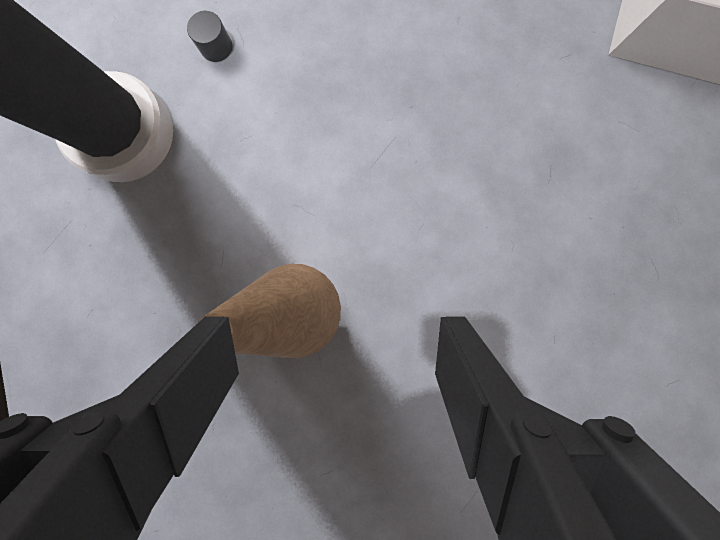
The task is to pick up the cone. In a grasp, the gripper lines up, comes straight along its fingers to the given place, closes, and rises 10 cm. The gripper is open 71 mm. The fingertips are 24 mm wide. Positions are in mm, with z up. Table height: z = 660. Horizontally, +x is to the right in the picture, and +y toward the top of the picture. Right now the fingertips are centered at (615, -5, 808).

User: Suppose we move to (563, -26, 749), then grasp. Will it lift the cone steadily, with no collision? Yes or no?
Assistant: No

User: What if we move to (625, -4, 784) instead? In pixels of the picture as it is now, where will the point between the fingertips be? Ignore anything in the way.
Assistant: (364, 334)

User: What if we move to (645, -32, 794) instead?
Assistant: (415, 411)

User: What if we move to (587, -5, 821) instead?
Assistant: (241, 353)

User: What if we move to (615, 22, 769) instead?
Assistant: (343, 275)
